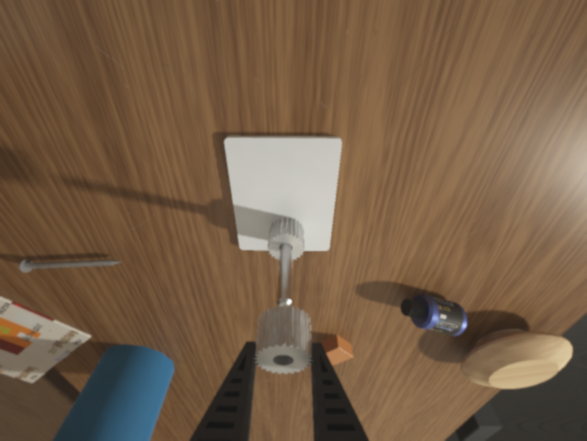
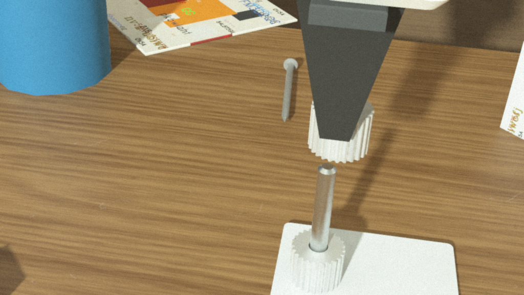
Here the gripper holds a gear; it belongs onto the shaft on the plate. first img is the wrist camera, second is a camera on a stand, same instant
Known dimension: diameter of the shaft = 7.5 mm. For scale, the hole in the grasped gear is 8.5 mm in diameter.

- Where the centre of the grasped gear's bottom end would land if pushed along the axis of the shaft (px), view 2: (335, 168)
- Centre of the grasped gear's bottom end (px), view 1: (284, 321)
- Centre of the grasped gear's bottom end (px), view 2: (338, 145)
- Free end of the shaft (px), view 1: (283, 305)
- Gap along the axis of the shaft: 10.7 mm
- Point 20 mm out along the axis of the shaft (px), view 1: (282, 344)

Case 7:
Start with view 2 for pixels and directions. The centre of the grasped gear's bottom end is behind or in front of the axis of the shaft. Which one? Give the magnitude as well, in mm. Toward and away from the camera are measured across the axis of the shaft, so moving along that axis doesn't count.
0.7 mm in front

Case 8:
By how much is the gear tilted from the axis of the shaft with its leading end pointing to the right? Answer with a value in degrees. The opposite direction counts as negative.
0
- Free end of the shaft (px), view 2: (327, 166)

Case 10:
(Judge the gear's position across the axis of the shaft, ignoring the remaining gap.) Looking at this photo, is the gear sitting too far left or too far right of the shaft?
It's sitting too far right.
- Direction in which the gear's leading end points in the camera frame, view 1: [0.01, -0.58, 0.81]
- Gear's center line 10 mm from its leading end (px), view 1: (283, 342)
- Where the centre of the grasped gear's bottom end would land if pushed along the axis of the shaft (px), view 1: (285, 301)

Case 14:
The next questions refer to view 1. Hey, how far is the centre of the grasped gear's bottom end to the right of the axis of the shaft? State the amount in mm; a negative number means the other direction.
0.5

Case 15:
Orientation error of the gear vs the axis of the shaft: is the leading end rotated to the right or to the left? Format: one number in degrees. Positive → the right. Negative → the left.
0

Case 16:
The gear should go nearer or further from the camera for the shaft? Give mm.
Further, 3.1 mm.

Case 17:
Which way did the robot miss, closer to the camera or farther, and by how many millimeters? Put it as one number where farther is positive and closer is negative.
-3.1 mm
